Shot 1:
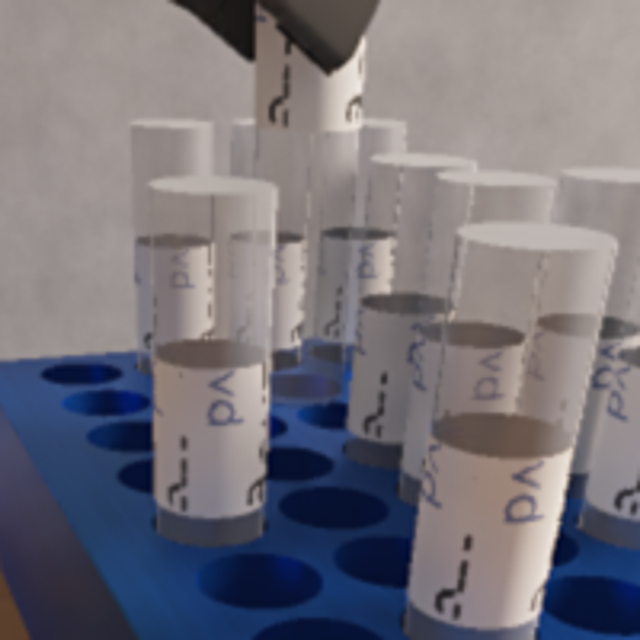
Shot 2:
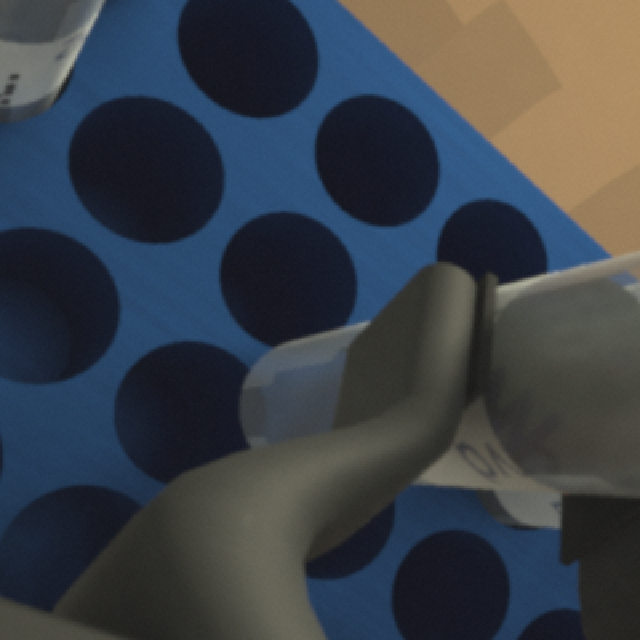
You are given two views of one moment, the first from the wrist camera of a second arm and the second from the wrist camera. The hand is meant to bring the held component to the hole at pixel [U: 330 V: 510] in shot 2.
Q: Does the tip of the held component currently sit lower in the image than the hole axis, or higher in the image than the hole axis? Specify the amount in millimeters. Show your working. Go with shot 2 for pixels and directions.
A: Tip at [306, 409], hole at [330, 510]
Gap along the axis ≈ 10.3 mm
Pushed straight in, it lands at [286, 412]
Its miss has a component of 99.7 px up in the image
Scale that way ≈ 6.04 px/mm
Offset = 99.7 / 6.04 = 16.5 mm
So: 16.5 mm higher

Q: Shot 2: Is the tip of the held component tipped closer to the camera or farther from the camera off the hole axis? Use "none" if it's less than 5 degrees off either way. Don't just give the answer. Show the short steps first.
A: Tip at [306, 409]
50 mm back along its center line: [442, 395]
If it were straight, that would be at [444, 385]
The difference has a component of 2.3 px closer to the camera
At about 7.61 px/mm, that's 2.3 / 7.61 = 0.3 mm
Its rear end leans asin(0.3 / 50) = 0° that way
So: none

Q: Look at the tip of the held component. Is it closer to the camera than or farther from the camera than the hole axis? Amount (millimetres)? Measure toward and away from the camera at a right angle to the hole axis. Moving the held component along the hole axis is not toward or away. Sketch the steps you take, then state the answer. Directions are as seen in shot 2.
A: Shot 2: tip at [306, 409], hole at [330, 510]
Shot 1: tip at [296, 394], hole at [283, 463]
Let g be the gap along the axis, d the offset away from shot 2's camera, and s the offset downward in shot 2
s ≈ -16.5 mm
In shot 2 it looks -4.8 mm out along the axis: 0.34 g + 0.93 d + 0.12 s = -4.8
In shot 1 it looks 15.6 mm out along the axis: 0.94 g - 0.16 d - 0.29 s = 15.6
Solving: g = 10.3 mm, d = -6.8 mm
So: 6.8 mm closer
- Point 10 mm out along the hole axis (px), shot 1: [286, 418]
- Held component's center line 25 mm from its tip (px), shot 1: [300, 279]
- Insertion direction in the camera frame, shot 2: [-0.54, 0.05, 0.84]
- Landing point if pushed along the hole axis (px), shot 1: [293, 437]
